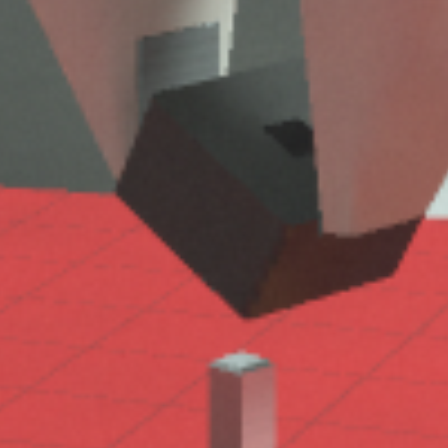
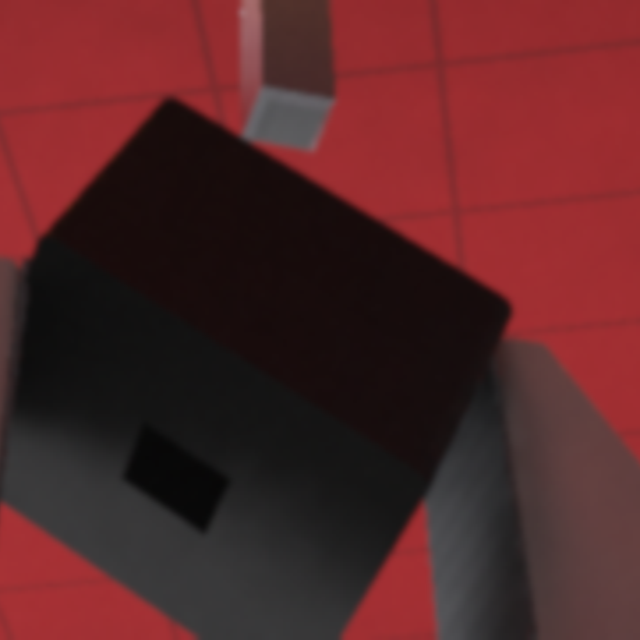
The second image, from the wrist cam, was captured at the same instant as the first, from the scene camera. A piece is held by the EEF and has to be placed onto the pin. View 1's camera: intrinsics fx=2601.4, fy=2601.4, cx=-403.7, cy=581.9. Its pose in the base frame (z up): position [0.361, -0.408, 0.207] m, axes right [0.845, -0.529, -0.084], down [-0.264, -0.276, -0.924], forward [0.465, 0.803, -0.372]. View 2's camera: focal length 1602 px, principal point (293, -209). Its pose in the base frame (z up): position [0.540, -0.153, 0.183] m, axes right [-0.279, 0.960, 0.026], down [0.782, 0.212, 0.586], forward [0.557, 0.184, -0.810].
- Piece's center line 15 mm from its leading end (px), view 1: (287, 157)
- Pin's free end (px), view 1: (241, 359)
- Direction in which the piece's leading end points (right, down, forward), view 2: [0.43, -0.41, 0.80]

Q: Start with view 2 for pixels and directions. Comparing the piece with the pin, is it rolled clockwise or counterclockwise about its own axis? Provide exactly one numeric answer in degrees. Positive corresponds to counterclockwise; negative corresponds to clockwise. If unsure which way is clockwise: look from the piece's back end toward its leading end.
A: 0.0
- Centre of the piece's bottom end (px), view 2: (281, 316)

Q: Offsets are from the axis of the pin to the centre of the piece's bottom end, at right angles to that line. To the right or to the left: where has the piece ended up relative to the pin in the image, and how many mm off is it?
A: To the left, 1 mm
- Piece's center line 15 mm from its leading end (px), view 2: (198, 443)
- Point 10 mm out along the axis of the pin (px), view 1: (242, 299)
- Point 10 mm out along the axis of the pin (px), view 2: (291, 207)
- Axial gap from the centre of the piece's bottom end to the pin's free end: 21 mm
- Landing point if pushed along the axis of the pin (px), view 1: (252, 358)
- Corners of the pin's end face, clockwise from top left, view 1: (215, 359), (241, 351), (268, 359), (241, 367)
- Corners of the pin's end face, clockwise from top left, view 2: (267, 99), (326, 110), (309, 150), (251, 140)
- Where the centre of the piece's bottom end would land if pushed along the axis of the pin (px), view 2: (277, 136)
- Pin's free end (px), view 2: (288, 125)
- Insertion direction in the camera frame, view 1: [0.08, 0.92, 0.37]

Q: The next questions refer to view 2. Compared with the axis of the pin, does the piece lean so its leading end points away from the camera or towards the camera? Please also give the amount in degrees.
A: Away, 9.6°

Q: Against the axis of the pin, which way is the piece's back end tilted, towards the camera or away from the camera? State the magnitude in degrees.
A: Towards, 9.6°
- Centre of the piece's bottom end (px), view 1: (253, 233)

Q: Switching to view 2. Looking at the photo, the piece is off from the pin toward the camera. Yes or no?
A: No

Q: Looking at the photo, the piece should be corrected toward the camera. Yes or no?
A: Yes

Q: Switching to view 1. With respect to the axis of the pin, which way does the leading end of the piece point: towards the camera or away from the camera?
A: Away

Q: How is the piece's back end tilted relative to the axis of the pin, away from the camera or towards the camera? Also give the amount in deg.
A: Towards, 21.3°
